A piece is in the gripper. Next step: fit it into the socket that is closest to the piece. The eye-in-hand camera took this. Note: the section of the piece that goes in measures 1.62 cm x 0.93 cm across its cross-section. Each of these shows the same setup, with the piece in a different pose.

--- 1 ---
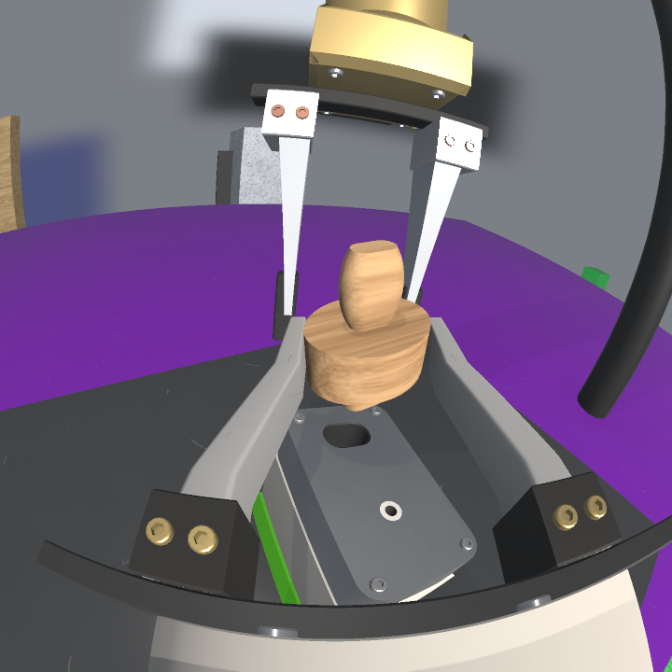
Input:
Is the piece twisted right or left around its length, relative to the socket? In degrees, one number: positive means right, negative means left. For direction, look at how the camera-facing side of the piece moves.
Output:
3

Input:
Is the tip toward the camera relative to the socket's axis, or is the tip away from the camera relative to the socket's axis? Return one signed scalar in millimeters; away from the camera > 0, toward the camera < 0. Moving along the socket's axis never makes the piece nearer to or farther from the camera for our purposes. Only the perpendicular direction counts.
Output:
3

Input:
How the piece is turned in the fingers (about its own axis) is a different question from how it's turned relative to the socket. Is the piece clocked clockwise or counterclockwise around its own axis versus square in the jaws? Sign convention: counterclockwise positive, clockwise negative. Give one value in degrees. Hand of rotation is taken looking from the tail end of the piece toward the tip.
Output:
25

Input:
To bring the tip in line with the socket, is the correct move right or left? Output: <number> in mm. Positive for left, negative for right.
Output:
1

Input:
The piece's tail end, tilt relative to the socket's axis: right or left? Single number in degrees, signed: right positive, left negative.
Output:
-12
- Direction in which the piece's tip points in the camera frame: [0.00, 0.81, 0.59]

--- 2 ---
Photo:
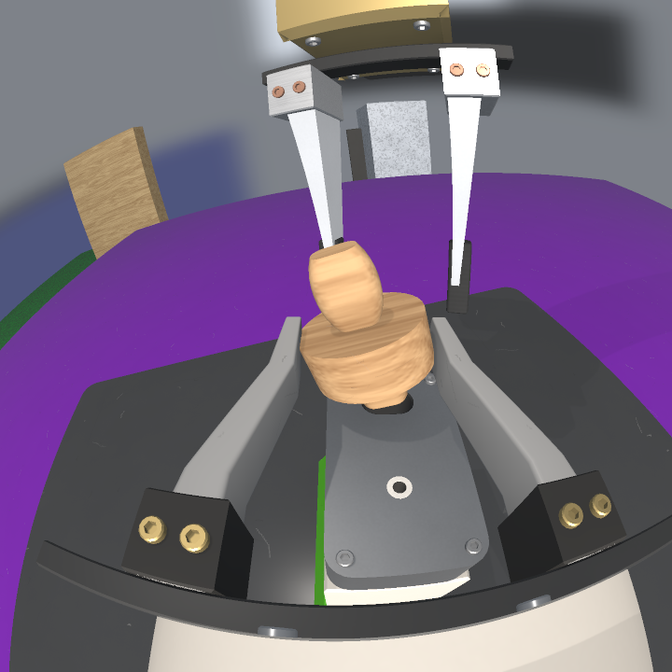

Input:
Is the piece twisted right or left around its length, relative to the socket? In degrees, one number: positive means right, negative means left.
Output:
-2

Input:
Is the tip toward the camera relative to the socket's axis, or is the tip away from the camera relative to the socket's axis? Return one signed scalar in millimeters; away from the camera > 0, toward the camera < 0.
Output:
-2

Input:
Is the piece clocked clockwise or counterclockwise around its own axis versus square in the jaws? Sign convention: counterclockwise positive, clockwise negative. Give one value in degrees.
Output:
-3

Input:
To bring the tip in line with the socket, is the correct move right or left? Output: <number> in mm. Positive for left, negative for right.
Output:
-1

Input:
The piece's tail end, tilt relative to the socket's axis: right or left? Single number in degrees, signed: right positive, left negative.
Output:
-19
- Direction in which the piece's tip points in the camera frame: [0.32, 0.78, 0.53]

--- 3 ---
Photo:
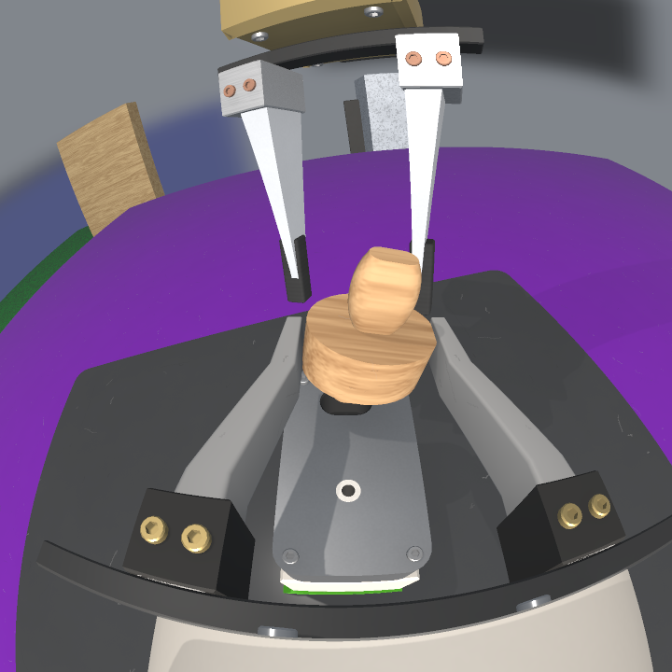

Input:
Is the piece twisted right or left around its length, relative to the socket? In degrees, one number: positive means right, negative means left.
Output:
0

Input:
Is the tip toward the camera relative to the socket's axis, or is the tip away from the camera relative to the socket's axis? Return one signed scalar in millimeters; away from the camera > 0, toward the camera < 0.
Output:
1

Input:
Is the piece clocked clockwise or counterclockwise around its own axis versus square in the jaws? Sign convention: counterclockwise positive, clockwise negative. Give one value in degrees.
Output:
0

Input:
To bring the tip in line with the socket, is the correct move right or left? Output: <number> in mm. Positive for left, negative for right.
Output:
2

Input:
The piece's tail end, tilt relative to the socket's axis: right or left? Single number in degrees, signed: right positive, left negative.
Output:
9
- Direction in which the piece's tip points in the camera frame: [-0.15, 0.73, 0.67]

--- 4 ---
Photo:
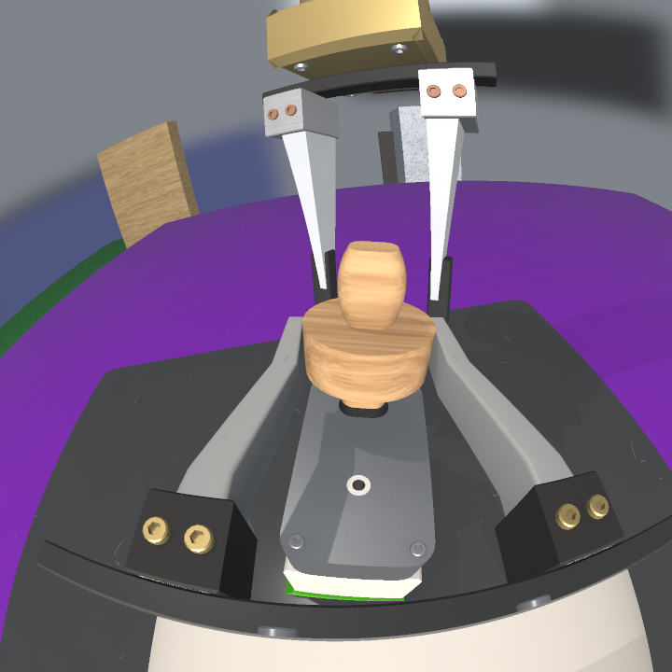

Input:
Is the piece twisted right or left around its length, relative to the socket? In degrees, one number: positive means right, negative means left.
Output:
-1

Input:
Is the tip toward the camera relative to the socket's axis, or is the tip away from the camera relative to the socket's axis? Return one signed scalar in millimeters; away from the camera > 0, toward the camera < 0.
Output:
-6

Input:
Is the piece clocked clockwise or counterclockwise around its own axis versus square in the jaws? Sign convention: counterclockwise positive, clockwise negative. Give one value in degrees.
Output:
-6

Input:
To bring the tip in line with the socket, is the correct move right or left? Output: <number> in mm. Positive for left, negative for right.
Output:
0

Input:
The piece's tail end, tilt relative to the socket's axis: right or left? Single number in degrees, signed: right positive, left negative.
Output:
0
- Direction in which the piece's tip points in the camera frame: [0.00, 0.81, 0.59]

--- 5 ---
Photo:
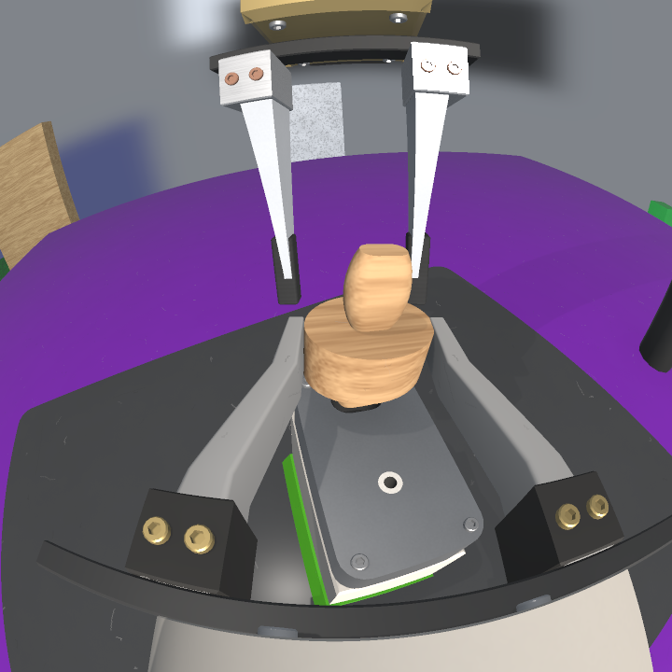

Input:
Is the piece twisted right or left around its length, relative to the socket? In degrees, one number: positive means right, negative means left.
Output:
0

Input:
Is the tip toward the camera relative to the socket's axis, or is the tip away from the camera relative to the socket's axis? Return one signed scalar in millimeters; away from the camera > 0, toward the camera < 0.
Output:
-1

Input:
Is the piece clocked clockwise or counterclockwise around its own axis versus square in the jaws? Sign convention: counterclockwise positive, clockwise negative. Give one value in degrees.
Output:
15

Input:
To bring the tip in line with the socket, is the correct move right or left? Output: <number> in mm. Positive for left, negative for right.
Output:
0

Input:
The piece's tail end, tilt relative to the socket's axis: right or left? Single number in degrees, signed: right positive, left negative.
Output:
0
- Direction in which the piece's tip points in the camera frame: [-0.08, 0.78, 0.62]

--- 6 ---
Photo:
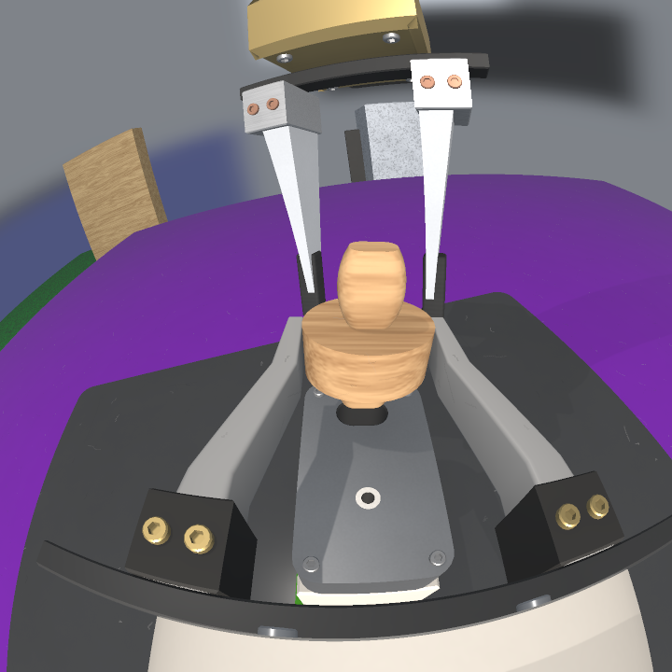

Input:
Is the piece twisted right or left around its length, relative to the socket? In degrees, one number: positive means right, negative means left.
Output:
0

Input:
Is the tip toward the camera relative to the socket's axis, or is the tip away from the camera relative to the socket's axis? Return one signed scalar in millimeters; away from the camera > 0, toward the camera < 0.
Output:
0

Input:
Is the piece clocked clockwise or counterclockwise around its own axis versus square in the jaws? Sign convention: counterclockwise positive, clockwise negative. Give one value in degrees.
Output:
0

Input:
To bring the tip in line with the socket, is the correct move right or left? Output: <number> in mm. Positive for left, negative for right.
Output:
0

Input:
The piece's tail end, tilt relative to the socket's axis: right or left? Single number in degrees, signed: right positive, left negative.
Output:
0
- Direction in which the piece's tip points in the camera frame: [0.00, 0.81, 0.59]

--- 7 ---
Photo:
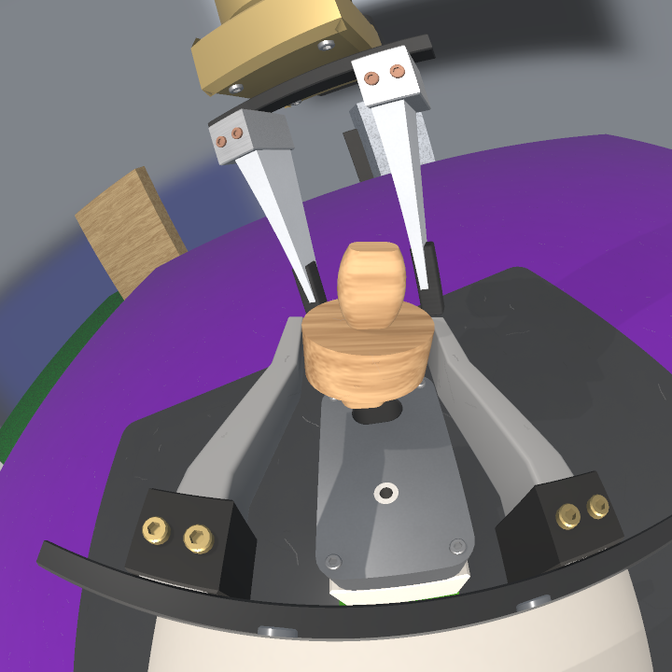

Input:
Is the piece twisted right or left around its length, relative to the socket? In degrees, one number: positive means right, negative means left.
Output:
4

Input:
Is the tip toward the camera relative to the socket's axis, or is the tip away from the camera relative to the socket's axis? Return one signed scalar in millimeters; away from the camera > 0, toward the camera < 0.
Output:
-2

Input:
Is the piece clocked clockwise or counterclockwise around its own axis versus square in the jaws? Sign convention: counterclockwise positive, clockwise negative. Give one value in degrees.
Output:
4

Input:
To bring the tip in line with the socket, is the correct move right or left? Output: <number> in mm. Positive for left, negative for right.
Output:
-4

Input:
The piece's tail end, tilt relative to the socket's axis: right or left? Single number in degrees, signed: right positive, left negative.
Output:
11
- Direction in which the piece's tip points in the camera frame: [0.00, 0.81, 0.59]

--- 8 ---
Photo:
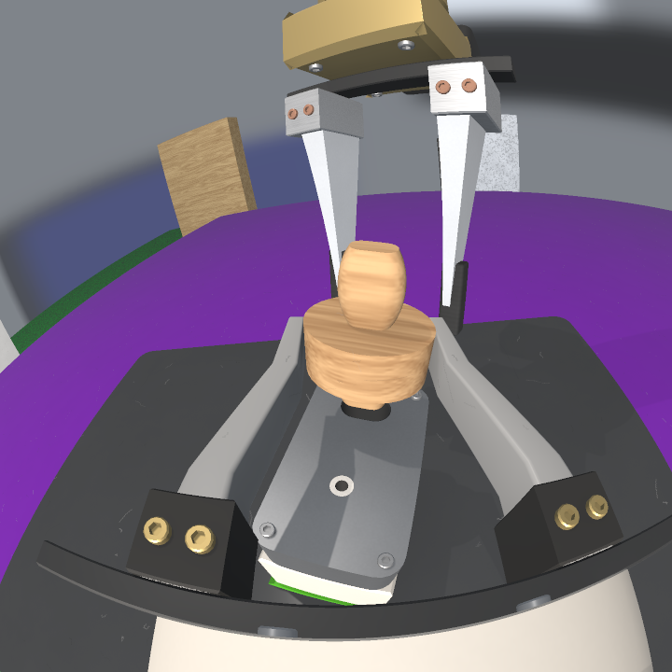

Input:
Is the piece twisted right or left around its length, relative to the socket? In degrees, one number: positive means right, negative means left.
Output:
1

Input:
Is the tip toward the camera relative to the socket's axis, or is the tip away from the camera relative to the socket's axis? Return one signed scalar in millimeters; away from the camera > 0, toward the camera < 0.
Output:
-4

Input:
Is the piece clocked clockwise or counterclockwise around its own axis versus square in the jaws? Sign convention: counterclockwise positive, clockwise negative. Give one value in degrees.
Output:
-15

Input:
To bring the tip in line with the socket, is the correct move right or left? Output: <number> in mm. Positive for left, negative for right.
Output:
-1

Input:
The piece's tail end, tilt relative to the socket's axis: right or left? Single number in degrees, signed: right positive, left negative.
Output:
1
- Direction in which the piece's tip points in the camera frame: [0.00, 0.81, 0.59]
